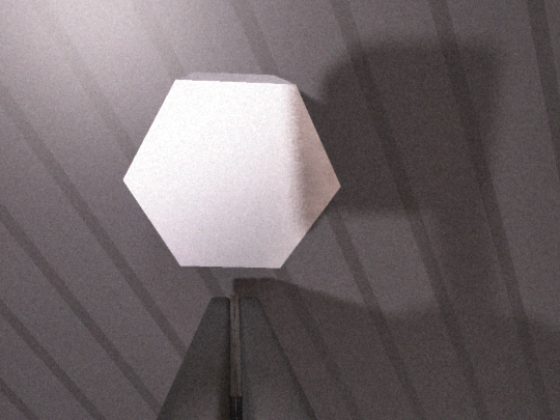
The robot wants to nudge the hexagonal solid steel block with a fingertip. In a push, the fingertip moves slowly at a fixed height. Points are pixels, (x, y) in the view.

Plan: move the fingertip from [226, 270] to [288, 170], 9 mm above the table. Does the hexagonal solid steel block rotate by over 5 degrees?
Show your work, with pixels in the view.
In the view, it goes mostly up.
The center of mass is at [232, 159]. Projected to the push's height, it's at [232, 150].
The push's line passes right of the center of mass.
Pushing up, right of the center of mass, turns it counterclockwise.
Answer: Yes.
